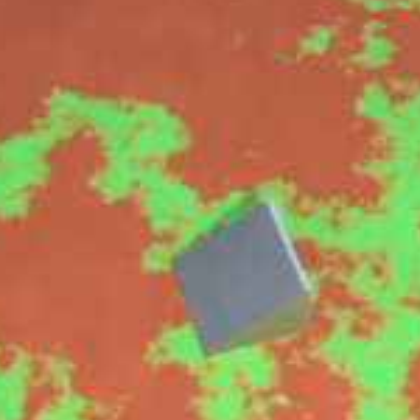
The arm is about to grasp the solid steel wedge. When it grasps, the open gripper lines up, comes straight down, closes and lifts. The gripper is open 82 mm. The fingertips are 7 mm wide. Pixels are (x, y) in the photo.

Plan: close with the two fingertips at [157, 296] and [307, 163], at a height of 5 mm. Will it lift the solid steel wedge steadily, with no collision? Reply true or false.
false
